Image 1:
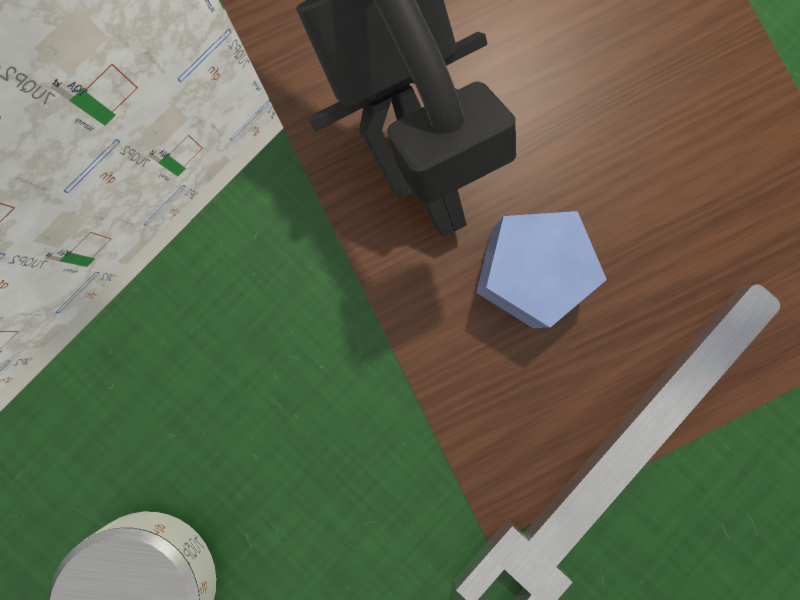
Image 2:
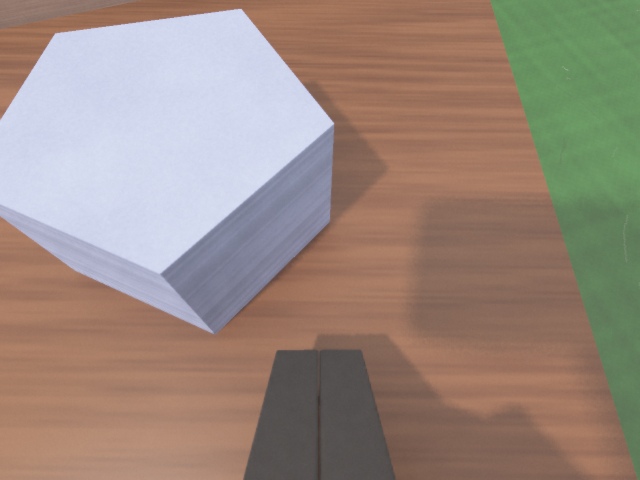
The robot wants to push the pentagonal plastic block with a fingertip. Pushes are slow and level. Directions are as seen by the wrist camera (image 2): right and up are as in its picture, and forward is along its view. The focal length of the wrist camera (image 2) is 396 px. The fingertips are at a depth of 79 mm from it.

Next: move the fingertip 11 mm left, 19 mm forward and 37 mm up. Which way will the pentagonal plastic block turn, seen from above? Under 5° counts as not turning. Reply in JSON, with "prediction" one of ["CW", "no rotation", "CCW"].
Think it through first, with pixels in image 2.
The push goes from [319, 380] to [274, 204].
In image 2, it goes mostly up.
The center of mass is at [182, 169]. Projected to the push's height, it's at [191, 186].
The push's line passes right of the center of mass.
Pushing up, right of the center of mass, turns it counterclockwise.
Answer: {"prediction": "CCW"}
